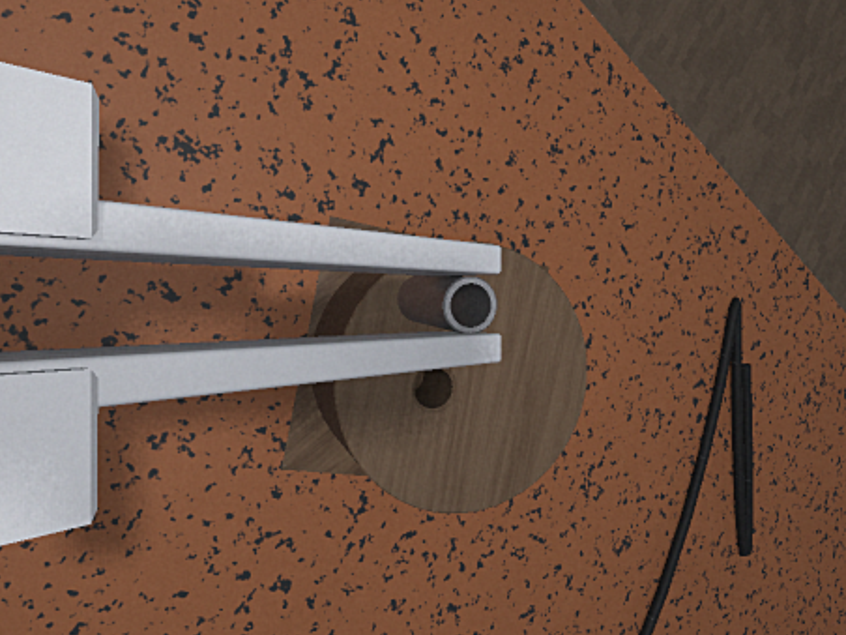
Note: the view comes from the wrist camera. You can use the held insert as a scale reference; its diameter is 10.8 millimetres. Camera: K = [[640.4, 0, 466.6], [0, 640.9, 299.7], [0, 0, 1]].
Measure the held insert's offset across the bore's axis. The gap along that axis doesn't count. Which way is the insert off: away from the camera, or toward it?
toward
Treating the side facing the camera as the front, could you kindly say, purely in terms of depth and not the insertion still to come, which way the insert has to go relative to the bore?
Toward the back
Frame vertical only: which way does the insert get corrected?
Toward the bottom
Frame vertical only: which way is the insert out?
Toward the top
